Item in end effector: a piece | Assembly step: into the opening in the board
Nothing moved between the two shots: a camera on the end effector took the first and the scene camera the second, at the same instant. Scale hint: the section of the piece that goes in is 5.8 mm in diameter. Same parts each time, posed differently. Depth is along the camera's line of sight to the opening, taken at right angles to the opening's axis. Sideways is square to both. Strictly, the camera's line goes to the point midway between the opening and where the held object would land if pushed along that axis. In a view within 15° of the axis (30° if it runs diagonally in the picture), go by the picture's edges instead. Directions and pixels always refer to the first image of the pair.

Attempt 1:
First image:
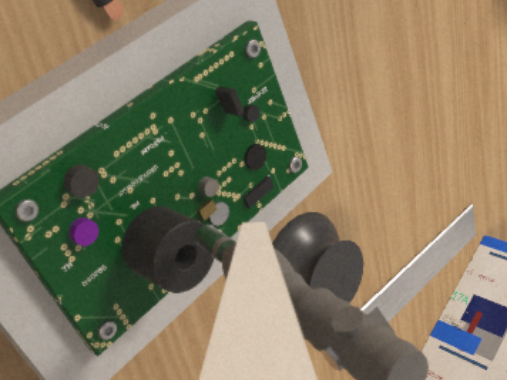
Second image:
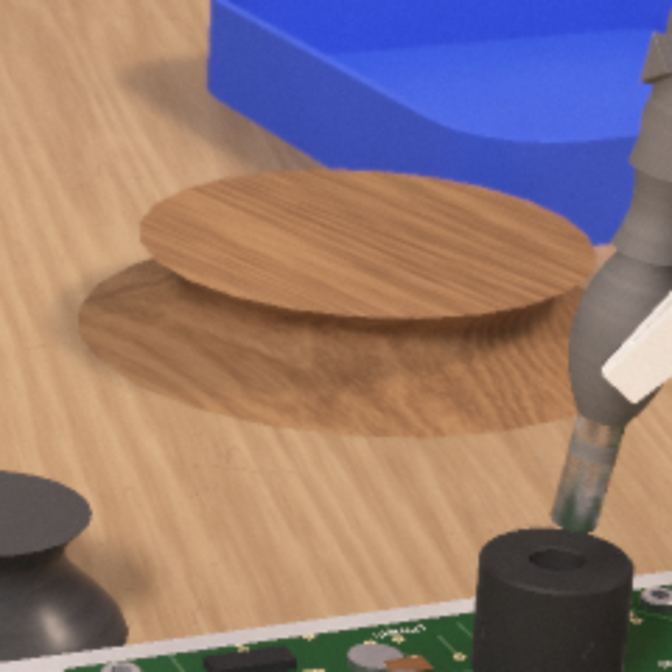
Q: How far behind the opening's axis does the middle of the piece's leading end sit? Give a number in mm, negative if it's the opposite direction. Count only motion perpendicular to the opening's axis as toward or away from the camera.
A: -6

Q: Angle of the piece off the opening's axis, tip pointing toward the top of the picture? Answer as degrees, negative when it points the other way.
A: 6.2

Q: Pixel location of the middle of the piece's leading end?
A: (205, 235)

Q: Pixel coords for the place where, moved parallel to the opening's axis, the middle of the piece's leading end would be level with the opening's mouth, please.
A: (183, 225)

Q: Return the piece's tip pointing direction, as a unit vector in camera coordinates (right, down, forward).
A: [-0.59, -0.25, 0.77]

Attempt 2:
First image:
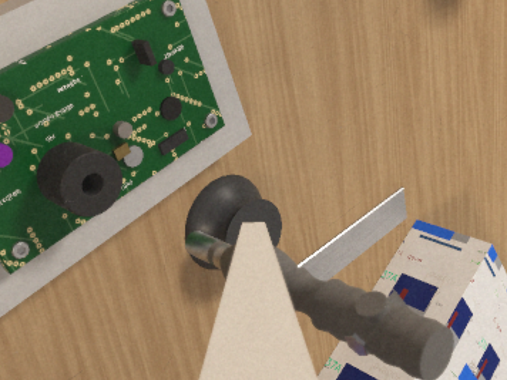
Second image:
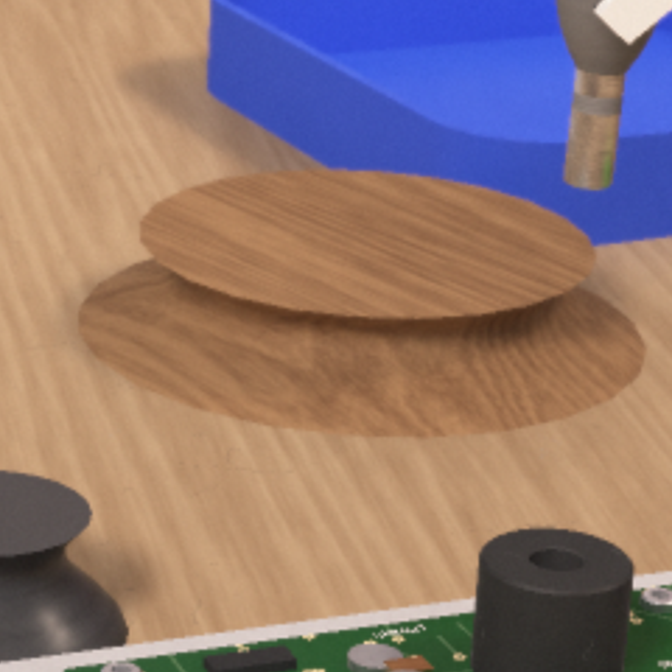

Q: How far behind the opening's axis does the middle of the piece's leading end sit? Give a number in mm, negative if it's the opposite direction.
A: 2

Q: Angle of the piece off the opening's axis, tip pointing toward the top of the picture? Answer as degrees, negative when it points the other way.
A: -0.7

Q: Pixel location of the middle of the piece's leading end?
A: (194, 242)

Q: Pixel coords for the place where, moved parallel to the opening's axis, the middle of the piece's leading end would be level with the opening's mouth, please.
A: (94, 194)

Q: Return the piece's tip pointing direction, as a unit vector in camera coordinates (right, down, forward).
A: [-0.70, -0.19, 0.69]

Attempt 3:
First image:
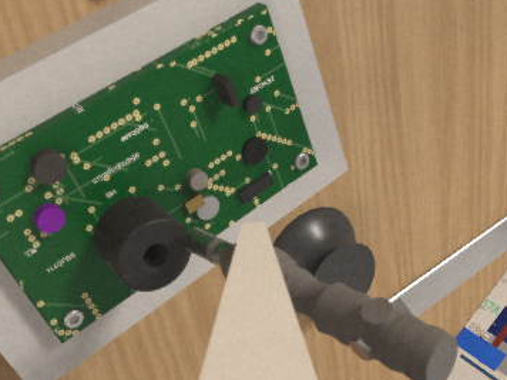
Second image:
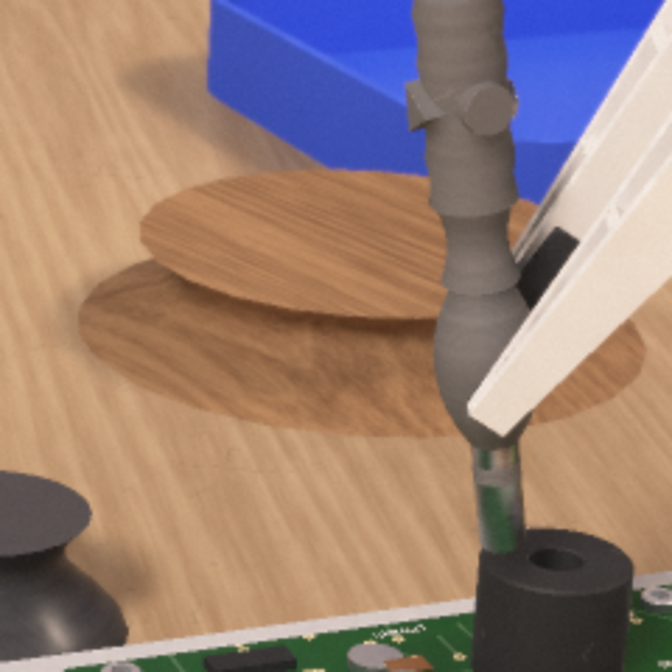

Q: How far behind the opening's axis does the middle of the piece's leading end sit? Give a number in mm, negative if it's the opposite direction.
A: 1

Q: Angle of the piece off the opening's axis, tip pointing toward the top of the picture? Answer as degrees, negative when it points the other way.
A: -9.7

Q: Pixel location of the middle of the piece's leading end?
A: (192, 238)

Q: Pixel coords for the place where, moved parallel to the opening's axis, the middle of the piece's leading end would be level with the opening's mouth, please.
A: (184, 231)

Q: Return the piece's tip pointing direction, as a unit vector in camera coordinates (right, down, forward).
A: [-0.72, -0.23, 0.65]

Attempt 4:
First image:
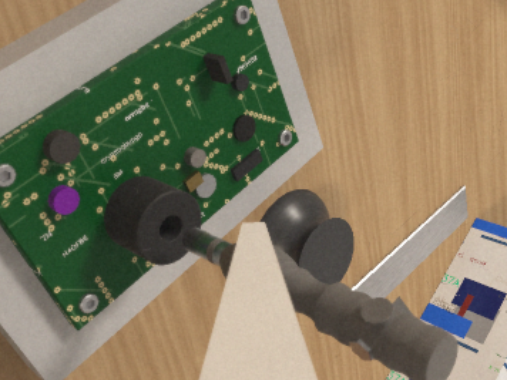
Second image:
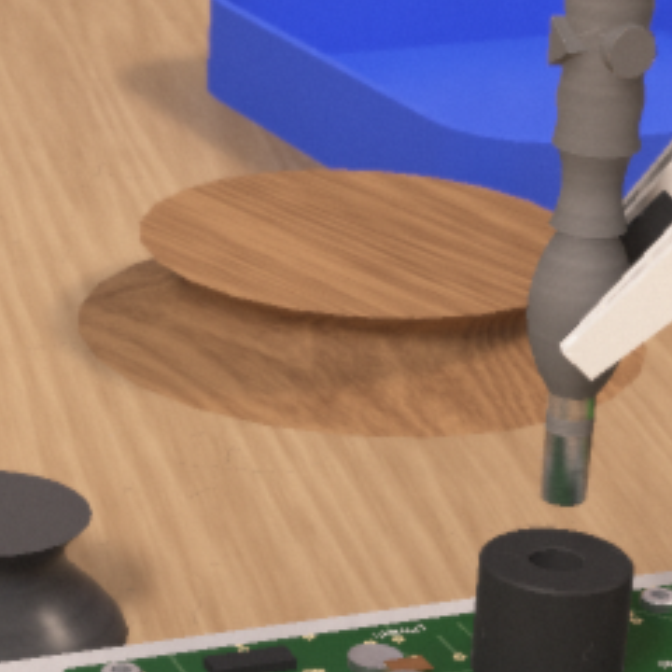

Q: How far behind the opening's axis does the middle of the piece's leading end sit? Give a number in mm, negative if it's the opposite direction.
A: 0

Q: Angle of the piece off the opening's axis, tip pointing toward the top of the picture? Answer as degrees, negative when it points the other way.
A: 0.0

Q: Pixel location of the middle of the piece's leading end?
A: (192, 238)

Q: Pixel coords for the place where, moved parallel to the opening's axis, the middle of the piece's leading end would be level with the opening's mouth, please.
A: (171, 228)

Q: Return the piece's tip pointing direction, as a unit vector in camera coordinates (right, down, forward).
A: [-0.72, -0.23, 0.65]

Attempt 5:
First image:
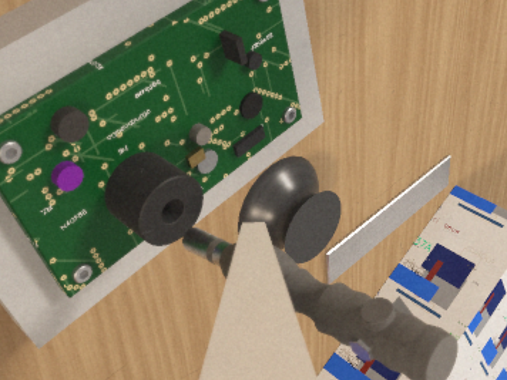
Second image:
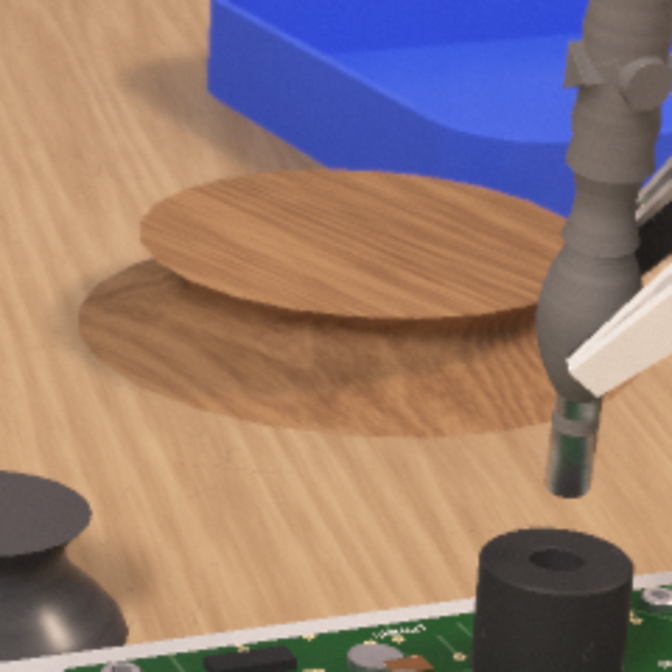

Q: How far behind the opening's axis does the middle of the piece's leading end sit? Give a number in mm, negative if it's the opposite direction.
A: 1

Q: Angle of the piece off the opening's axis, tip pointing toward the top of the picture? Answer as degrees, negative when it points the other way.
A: -6.9

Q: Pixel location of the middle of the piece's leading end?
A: (192, 238)

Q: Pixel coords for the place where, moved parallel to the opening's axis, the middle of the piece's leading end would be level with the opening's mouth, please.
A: (170, 222)

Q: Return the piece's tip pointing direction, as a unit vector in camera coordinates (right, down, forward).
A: [-0.72, -0.23, 0.65]
